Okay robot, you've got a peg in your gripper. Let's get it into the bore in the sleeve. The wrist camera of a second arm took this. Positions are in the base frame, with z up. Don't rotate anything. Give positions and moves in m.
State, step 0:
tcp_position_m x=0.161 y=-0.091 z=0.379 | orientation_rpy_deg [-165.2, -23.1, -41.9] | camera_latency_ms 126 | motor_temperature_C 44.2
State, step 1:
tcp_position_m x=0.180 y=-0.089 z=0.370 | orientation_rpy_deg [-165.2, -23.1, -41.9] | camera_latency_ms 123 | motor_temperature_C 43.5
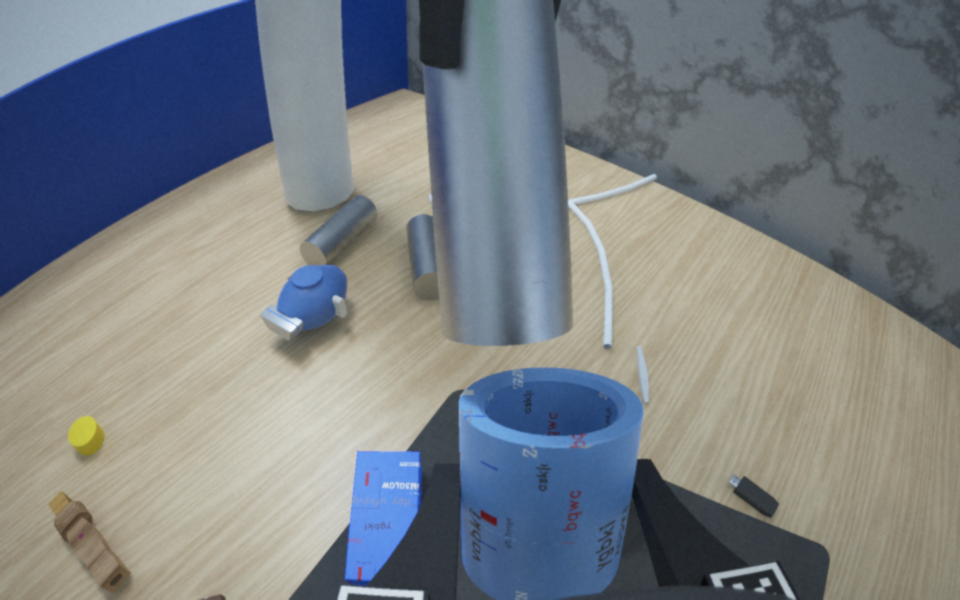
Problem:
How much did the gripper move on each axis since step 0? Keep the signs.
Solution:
x=0.019 y=0.002 z=-0.009
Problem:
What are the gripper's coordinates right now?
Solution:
x=0.180 y=-0.089 z=0.370
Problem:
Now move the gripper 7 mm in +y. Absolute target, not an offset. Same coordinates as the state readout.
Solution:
x=0.180 y=-0.082 z=0.370
